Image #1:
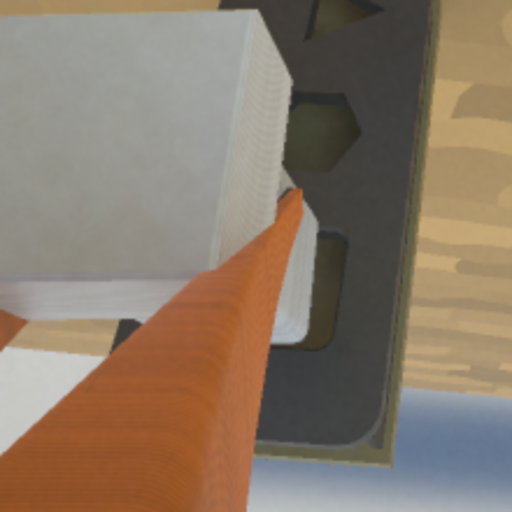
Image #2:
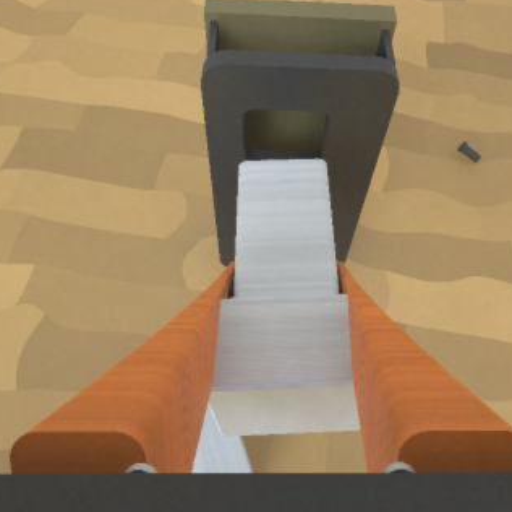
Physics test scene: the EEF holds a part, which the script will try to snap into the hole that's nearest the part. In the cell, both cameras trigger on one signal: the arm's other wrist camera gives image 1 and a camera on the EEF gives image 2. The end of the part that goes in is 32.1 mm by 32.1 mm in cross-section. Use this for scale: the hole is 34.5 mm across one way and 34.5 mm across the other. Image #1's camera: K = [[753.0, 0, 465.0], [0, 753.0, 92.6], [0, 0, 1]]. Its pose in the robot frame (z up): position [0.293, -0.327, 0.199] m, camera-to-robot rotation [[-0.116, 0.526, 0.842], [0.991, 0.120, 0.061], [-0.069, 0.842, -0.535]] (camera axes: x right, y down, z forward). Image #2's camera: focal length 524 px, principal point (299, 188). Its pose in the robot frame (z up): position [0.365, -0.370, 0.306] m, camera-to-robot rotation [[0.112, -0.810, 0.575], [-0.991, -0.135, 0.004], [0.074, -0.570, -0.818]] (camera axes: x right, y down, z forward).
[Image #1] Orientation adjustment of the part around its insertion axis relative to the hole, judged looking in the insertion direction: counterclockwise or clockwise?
clockwise
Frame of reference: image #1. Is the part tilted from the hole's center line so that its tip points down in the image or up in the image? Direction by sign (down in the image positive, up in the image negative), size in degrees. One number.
-4
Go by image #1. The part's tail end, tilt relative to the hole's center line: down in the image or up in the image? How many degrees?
4 degrees down
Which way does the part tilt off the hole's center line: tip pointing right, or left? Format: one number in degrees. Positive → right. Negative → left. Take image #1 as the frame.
1
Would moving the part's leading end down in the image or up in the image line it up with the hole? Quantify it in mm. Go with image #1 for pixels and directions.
8 mm up
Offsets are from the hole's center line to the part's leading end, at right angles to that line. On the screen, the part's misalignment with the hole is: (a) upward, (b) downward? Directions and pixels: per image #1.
(b) downward
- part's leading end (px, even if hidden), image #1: (249, 277)
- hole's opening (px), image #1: (279, 283)
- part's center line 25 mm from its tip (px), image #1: (216, 247)
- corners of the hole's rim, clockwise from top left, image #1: (235, 224), (348, 231), (329, 349), (206, 340)
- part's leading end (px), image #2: (283, 186)
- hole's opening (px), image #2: (284, 139)
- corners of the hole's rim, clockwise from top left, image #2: (244, 110), (329, 113), (320, 165), (245, 162)
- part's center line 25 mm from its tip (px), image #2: (285, 240)
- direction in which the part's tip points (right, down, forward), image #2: [-0.04, -0.78, 0.63]
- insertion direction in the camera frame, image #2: [-0.02, -0.82, 0.57]
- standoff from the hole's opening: 30 mm
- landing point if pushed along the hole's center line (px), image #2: (283, 126)
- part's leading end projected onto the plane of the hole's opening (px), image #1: (277, 312)
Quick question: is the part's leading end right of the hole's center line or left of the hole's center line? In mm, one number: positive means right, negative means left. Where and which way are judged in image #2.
-1
